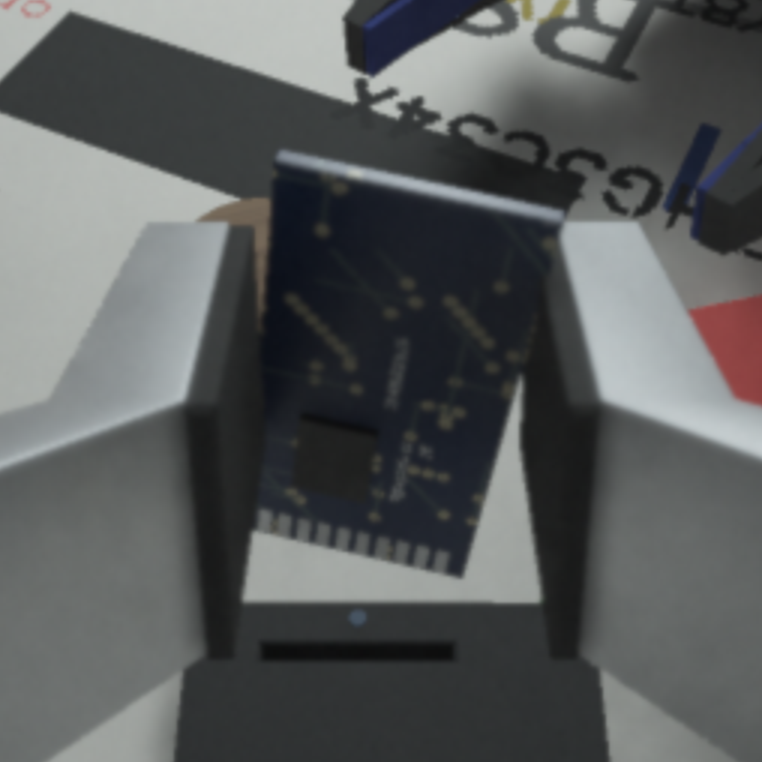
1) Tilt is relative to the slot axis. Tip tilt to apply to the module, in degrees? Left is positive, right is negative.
-7°
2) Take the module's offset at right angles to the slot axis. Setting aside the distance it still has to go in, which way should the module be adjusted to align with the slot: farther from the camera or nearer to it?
Farther
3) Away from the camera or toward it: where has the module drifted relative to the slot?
Toward it
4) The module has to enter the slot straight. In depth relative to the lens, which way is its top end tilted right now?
Away from the lens
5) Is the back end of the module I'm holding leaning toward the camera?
No.
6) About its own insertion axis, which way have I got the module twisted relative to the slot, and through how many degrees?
Clockwise, through 11 degrees.
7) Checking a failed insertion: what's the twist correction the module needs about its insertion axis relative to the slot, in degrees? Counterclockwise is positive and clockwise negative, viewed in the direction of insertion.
11°
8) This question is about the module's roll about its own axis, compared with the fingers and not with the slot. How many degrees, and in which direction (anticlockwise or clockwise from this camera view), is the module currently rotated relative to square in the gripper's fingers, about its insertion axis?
11°, clockwise
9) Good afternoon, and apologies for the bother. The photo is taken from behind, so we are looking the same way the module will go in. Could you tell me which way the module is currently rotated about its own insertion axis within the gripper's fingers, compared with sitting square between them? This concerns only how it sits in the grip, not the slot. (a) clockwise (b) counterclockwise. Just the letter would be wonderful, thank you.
a
